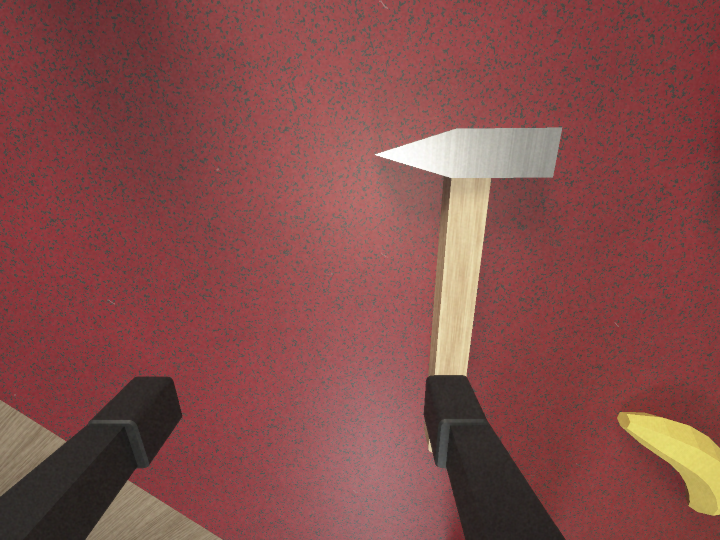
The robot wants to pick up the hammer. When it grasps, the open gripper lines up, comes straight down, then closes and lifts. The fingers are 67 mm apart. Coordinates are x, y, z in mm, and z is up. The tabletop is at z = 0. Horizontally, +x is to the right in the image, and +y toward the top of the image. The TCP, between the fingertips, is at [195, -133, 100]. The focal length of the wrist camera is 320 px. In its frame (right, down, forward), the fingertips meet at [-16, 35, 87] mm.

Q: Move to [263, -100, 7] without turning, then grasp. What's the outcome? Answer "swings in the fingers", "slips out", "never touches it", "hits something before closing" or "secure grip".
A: secure grip

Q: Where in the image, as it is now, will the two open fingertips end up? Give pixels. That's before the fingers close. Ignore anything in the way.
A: [397, 216] and [529, 215]

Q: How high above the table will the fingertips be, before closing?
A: 7 mm

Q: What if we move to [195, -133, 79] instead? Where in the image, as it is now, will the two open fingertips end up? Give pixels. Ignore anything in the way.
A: [211, 354] and [413, 353]

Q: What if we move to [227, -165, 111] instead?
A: [296, 522] and [543, 522]

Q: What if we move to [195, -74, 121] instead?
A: [22, 176] and [479, 170]
